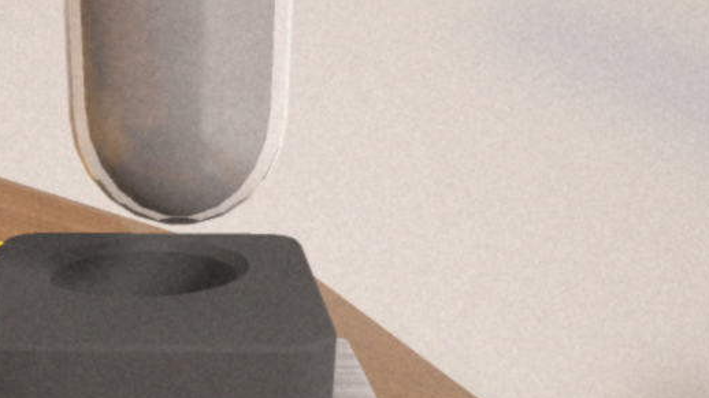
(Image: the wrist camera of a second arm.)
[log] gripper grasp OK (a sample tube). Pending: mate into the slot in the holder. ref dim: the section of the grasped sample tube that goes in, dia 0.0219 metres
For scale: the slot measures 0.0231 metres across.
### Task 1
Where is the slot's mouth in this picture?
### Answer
[144, 264]

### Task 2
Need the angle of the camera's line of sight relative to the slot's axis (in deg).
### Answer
74 degrees

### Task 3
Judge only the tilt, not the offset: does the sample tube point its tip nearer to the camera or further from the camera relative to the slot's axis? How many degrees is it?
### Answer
Nearer, 1 degree

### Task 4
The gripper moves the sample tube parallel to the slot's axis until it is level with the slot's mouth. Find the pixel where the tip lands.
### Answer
[179, 289]

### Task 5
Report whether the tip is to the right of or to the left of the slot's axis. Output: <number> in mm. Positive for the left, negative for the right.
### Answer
-4

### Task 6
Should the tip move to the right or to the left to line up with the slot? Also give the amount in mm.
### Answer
Left, 4 mm

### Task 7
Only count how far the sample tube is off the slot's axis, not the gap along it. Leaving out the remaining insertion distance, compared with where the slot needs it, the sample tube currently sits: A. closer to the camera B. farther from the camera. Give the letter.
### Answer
A

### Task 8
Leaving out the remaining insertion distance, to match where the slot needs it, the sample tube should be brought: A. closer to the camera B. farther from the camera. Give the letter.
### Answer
B

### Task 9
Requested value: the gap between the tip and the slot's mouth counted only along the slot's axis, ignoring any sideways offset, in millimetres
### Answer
8 mm

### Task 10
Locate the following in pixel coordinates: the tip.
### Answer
[178, 221]

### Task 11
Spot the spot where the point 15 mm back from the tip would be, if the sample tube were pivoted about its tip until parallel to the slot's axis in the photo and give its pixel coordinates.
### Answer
[176, 71]
